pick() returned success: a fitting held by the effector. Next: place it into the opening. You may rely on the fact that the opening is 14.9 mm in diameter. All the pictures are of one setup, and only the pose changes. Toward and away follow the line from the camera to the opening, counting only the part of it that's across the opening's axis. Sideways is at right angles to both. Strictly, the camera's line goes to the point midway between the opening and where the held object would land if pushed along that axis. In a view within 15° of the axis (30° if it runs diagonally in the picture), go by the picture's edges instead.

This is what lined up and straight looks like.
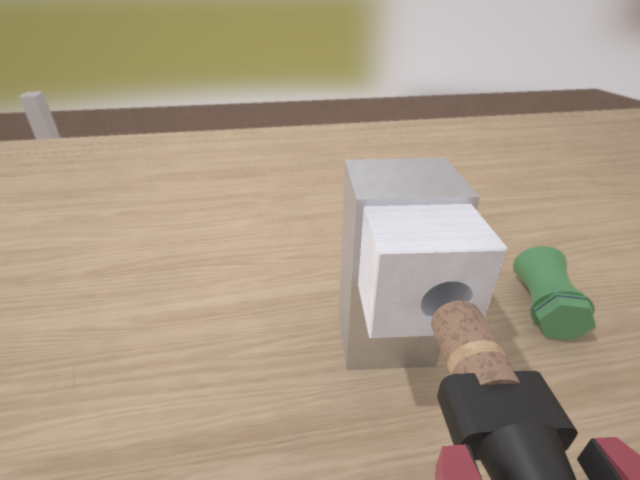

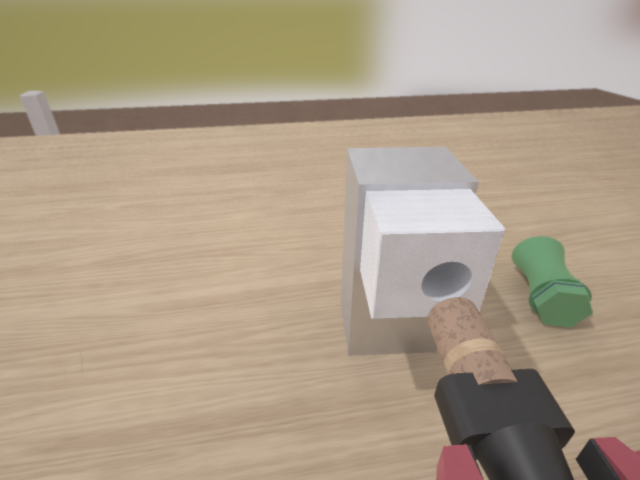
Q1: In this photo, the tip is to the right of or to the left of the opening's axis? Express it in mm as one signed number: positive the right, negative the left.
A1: -2.8

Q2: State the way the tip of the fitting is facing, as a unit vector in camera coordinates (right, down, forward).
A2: [-0.08, -0.58, 0.81]
